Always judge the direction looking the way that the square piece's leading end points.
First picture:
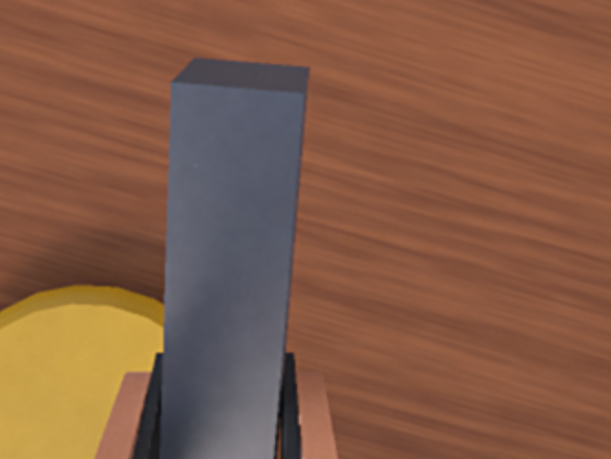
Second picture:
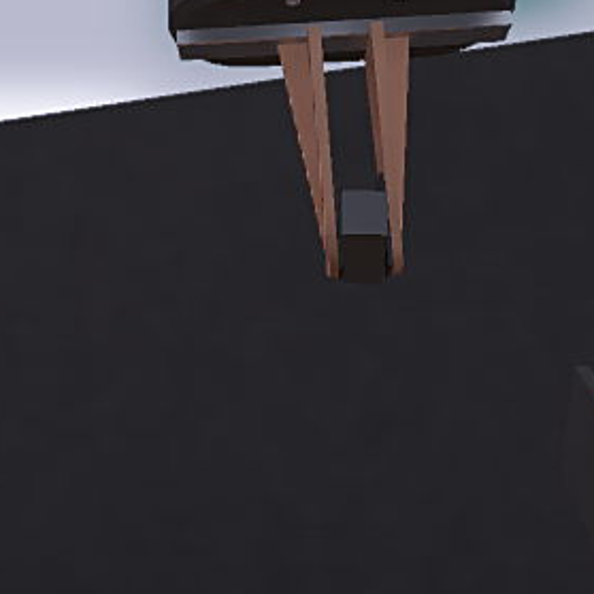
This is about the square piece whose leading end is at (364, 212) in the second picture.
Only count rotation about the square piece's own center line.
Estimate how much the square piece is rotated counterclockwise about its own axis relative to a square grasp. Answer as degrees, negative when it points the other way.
6
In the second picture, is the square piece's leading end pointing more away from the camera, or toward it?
toward
